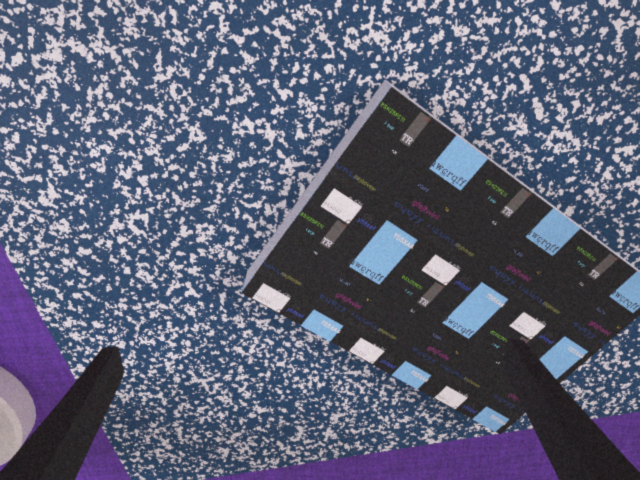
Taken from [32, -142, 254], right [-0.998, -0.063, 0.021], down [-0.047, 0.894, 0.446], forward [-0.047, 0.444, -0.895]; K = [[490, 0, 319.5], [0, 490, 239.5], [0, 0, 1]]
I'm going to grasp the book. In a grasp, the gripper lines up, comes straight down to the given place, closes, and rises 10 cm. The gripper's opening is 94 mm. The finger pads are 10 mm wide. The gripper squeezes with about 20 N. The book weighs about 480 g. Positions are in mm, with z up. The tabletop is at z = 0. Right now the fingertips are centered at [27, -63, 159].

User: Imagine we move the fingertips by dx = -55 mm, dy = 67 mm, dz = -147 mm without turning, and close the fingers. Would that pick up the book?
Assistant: No.

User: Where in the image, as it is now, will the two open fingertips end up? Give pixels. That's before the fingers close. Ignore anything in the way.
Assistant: [319, 284] and [480, 281]
